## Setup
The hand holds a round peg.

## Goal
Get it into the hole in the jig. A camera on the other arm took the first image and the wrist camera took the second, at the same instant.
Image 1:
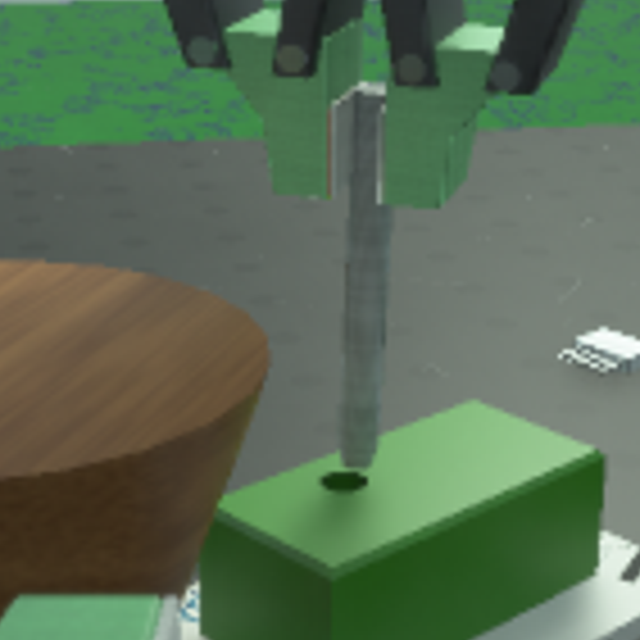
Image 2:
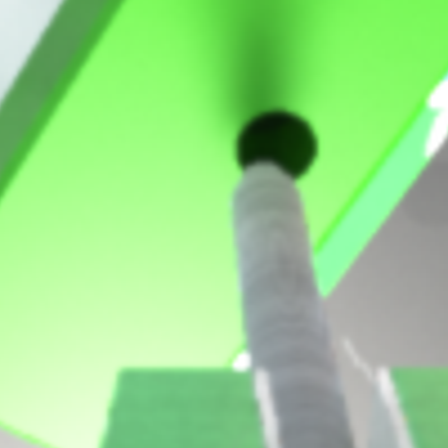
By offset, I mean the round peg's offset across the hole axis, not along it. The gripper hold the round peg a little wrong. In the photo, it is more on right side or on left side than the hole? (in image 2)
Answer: Left side
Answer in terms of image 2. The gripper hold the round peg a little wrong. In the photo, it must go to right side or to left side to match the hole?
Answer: Right side
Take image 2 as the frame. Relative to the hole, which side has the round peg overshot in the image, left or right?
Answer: Left
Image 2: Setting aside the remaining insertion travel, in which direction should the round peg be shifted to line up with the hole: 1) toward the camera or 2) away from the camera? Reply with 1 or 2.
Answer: 1
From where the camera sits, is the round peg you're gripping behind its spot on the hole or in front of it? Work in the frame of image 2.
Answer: Behind
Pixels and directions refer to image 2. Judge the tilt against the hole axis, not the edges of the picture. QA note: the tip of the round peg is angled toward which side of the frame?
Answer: Right
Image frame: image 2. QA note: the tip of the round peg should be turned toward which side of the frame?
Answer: Left
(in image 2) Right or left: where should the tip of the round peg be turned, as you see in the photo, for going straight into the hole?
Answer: left
